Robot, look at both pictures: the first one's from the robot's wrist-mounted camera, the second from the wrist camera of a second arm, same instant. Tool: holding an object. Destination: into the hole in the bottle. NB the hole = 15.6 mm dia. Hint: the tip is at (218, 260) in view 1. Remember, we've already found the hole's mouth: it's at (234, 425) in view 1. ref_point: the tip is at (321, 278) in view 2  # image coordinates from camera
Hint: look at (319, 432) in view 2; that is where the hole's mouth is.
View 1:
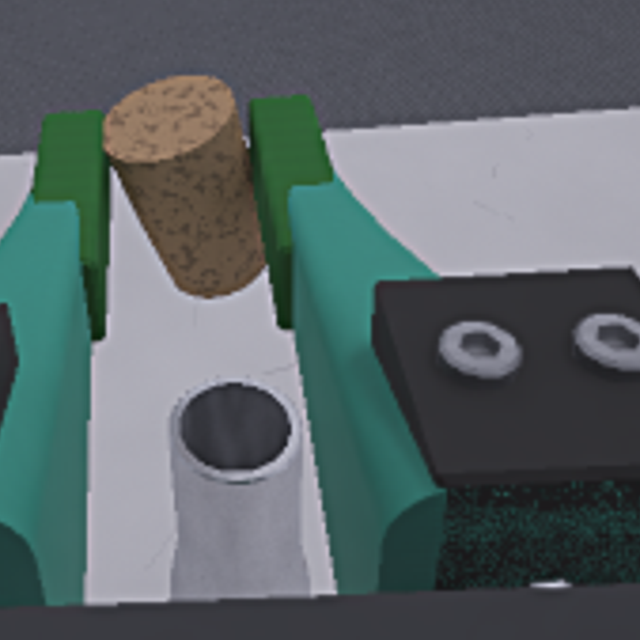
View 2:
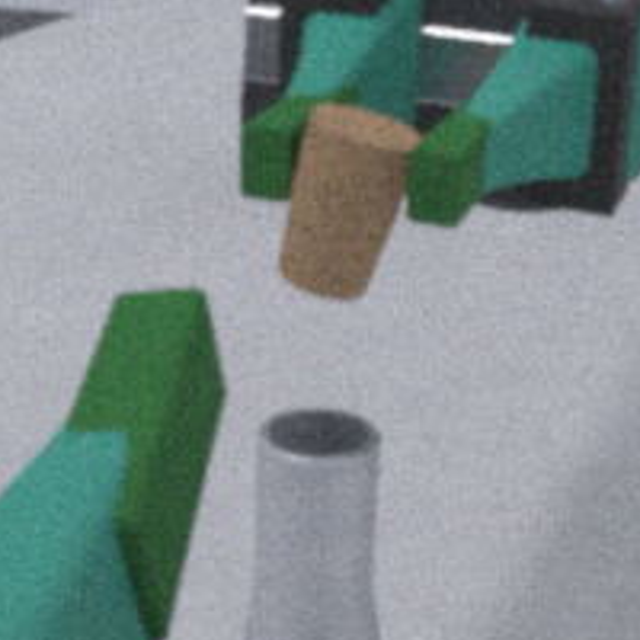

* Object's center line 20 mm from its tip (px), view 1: (174, 139)
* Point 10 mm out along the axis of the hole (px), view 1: (233, 376)
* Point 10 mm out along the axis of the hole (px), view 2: (321, 372)
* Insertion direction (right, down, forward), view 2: [-0.07, 0.92, 0.38]
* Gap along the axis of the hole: 26 mm
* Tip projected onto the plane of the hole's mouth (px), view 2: (314, 446)
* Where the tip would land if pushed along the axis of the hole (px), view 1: (224, 399)
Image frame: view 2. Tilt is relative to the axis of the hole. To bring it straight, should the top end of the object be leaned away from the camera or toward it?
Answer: Lean it 3 degrees away from the camera.
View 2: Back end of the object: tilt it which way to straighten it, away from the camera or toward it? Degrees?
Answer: Away from the camera, 3°
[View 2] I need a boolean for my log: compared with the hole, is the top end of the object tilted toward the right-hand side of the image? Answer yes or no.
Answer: yes
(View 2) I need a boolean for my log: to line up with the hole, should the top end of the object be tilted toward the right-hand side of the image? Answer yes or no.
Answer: no
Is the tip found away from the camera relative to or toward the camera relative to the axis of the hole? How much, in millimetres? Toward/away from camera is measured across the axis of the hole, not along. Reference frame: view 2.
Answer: Toward, 5 mm
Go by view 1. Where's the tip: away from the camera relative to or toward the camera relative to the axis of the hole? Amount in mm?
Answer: Away, 5 mm
